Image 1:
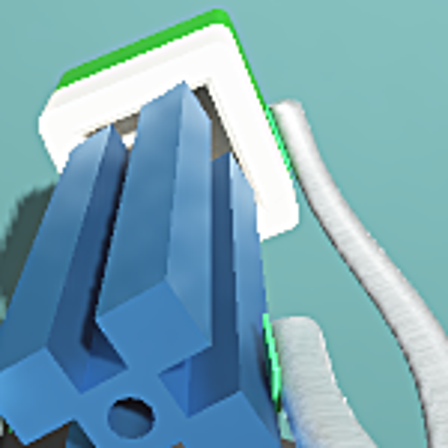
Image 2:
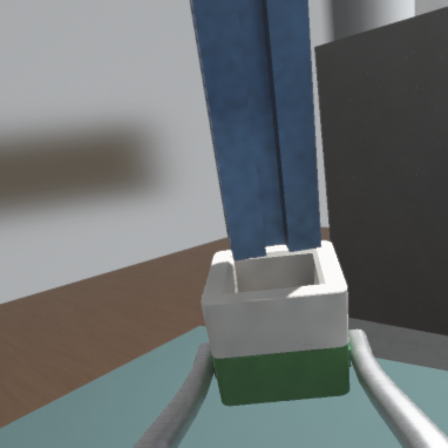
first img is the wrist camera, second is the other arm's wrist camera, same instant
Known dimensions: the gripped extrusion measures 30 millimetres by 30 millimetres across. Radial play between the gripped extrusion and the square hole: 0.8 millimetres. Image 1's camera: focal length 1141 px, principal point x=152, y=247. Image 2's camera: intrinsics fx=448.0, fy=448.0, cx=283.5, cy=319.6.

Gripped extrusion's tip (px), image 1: x=162, y=170
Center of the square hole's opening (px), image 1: x=169, y=172
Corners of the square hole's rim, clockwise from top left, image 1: x=80, y=137, x=206, y=85, x=257, y=206, x=135, y=253
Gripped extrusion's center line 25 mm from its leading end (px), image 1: x=158, y=208
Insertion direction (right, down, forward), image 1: [0.05, -0.37, 0.93]
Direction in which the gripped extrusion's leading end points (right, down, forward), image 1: [0.05, -0.37, 0.93]
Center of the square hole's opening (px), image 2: x=273, y=268
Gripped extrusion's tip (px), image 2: x=271, y=240
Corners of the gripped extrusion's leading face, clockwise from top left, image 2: x=226, y=233, x=302, y=222, x=321, y=247, x=233, y=261
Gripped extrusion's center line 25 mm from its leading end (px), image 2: x=263, y=169
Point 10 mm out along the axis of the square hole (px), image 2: x=270, y=242
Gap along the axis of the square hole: 9.6 mm
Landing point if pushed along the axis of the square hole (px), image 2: x=273, y=264
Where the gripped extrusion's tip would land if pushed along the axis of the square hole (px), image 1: x=164, y=157
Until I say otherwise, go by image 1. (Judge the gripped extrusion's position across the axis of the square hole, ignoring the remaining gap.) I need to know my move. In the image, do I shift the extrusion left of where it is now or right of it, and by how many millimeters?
Right of it, 1.6 mm
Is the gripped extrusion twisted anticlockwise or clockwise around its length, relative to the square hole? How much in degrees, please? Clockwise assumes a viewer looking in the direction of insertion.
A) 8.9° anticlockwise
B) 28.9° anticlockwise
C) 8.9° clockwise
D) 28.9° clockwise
A
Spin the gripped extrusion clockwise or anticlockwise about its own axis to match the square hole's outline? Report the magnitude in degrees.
Clockwise, 8.9°
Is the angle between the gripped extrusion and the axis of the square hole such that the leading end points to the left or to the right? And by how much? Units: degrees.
0.0°
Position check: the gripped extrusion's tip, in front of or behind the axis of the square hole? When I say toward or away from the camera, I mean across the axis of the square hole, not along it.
In front
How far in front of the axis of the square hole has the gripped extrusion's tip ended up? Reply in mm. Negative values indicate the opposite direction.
3.5
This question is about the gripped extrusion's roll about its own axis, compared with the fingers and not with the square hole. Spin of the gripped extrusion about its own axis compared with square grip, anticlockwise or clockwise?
Anticlockwise
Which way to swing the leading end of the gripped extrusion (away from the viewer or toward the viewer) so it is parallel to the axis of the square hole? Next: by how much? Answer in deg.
0.0°
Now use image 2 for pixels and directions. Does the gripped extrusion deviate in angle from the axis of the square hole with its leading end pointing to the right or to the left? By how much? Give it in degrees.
0.0°
